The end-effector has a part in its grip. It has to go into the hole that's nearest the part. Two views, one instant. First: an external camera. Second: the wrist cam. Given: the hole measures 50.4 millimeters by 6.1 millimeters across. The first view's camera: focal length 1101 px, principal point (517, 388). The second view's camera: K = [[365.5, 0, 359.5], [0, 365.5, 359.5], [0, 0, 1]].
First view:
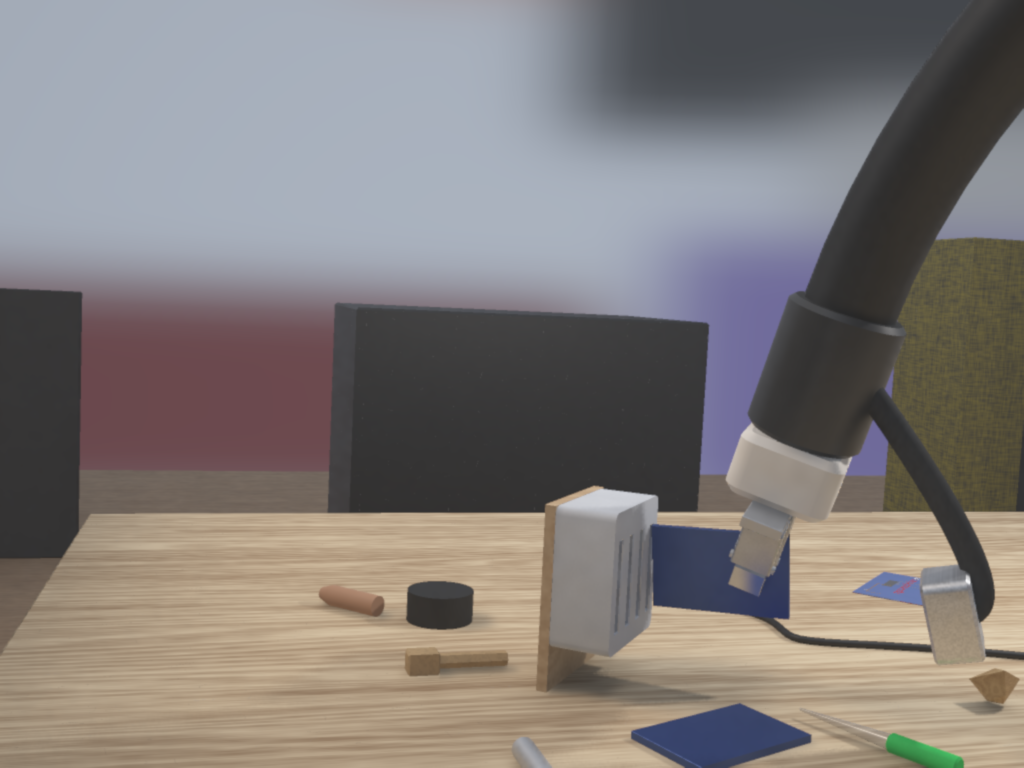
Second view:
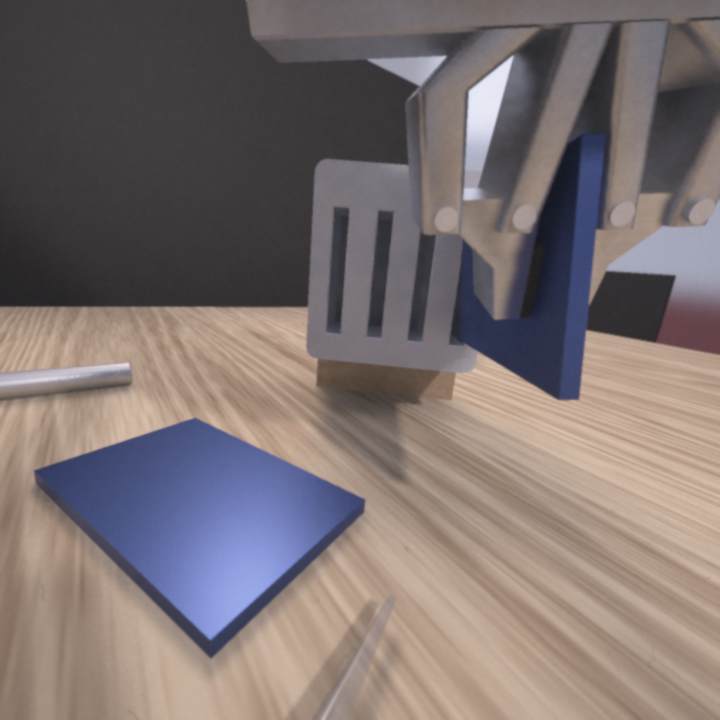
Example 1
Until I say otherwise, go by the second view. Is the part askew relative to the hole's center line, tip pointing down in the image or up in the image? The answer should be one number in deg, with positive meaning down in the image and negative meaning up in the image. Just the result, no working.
3

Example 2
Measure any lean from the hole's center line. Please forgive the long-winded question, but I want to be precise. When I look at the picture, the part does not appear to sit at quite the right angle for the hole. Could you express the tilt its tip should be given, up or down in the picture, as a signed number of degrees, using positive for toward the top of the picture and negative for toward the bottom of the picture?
+3°

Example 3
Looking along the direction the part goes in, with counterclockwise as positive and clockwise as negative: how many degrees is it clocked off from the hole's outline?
7°

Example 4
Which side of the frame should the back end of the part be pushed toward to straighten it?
Left

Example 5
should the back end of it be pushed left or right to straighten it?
left

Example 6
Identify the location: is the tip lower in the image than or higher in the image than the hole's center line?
higher

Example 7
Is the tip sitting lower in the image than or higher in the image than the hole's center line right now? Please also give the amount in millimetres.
2.1 mm higher

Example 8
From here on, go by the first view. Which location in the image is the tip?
(653, 564)

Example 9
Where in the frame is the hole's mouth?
(649, 567)

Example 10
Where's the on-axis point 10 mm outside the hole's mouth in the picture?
(665, 570)

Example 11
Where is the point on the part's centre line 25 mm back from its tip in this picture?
(695, 568)

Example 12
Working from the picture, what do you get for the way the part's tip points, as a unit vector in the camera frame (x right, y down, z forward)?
[-0.93, -0.03, 0.38]

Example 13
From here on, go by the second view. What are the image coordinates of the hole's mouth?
(465, 284)

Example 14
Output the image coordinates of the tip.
(466, 279)

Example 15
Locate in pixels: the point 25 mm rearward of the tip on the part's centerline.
(487, 279)

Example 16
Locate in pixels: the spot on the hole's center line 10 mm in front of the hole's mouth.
(471, 286)

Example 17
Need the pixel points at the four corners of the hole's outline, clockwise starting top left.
(468, 217), (484, 219), (463, 346), (449, 344)

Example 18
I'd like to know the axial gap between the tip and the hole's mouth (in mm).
2.4

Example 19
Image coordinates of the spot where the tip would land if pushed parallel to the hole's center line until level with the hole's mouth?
(465, 279)

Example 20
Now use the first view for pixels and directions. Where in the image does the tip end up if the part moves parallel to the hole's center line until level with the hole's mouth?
(649, 564)
